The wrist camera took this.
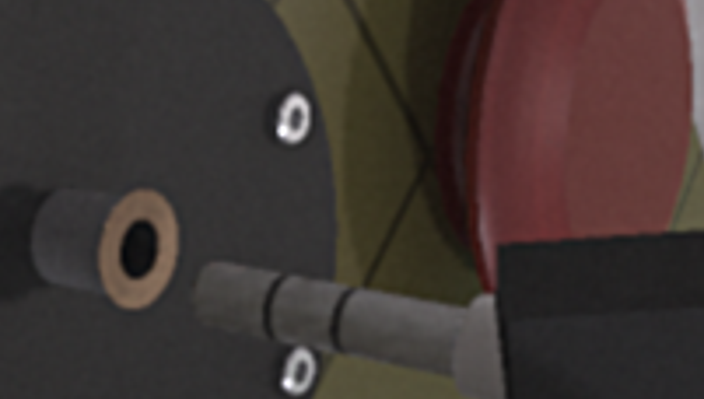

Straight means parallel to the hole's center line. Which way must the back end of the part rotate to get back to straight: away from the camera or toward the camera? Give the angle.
Toward the camera, 3°
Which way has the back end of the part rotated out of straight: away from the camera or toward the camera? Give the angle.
Away from the camera, 3°
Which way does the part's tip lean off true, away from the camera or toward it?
Toward
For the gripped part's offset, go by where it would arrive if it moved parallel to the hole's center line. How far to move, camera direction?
1.7 mm away from the camera.
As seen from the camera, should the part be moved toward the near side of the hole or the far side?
far
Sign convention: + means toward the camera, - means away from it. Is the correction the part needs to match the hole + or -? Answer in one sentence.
The correction is -.
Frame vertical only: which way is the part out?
Toward the bottom
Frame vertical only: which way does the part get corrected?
Toward the top
